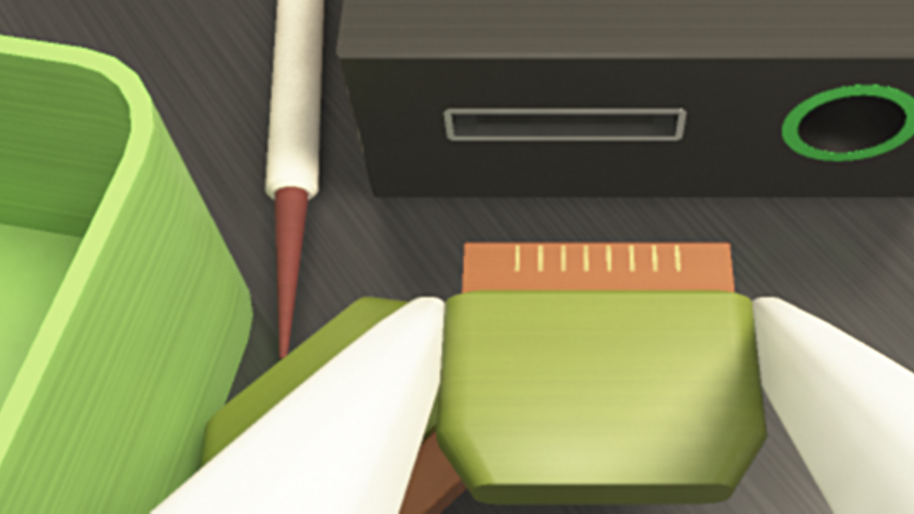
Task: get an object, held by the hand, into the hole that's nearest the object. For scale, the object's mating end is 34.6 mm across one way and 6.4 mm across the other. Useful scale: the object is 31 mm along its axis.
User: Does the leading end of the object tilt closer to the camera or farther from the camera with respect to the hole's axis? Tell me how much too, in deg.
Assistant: 0 degrees

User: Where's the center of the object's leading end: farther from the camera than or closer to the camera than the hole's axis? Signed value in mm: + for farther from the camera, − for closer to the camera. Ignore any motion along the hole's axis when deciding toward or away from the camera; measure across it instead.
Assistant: -10.8

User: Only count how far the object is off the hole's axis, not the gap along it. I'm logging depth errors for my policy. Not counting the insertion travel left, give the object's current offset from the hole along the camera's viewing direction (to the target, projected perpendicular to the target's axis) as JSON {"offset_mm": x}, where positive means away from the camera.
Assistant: {"offset_mm": -10.8}

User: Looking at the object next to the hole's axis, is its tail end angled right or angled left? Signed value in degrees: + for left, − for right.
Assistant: 0

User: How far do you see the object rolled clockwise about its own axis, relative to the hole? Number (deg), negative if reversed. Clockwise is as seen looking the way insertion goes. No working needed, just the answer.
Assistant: 0
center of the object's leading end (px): (596, 253)
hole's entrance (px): (564, 124)
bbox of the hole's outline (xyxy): [450, 112, 679, 136]
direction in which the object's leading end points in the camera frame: [0.00, -0.80, 0.60]
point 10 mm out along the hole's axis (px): (565, 180)
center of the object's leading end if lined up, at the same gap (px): (566, 288)
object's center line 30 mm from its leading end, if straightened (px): (602, 486)
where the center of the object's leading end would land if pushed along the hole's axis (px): (592, 84)
